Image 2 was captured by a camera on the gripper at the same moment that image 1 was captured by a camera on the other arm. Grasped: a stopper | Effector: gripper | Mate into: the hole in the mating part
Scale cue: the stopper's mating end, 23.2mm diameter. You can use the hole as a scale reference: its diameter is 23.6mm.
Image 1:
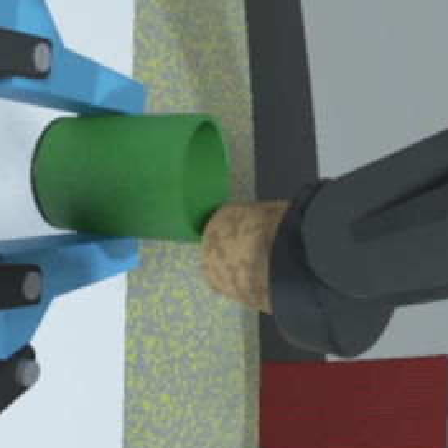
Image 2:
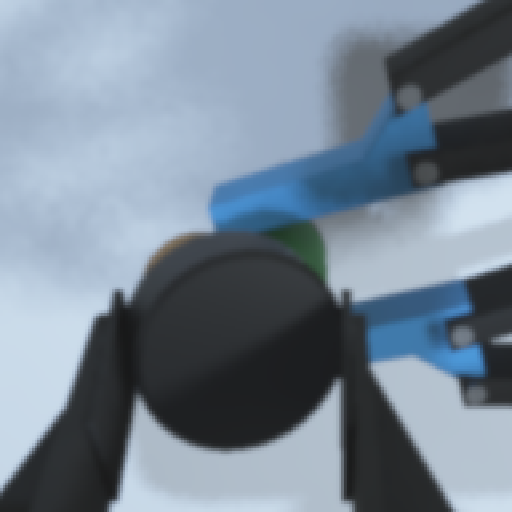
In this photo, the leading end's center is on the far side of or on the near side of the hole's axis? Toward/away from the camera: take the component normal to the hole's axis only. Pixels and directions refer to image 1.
Far side
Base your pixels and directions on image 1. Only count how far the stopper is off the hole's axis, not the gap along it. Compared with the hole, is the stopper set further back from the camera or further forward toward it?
Further back
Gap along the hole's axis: 3.6 mm
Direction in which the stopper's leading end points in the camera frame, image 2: [-0.34, -0.35, 0.88]
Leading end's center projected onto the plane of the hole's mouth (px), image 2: [198, 276]
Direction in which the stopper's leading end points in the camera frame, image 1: [-0.66, -0.02, 0.75]
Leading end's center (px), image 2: [196, 284]
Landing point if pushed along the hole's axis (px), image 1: [215, 248]
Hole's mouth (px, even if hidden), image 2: [257, 335]
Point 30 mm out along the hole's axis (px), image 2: [246, 428]
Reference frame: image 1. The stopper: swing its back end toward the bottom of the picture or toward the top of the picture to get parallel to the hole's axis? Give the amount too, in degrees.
Up, 2°
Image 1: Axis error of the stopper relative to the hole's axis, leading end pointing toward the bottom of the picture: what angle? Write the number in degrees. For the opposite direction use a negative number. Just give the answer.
-2
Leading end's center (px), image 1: [231, 249]
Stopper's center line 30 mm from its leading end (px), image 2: [239, 348]
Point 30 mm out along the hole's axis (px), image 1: [354, 184]
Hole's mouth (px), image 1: [207, 178]
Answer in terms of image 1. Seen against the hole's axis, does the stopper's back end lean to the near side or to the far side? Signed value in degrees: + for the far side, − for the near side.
-21
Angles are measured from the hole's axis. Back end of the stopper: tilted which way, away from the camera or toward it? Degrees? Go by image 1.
Toward the camera, 21°
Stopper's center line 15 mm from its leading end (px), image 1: [289, 258]
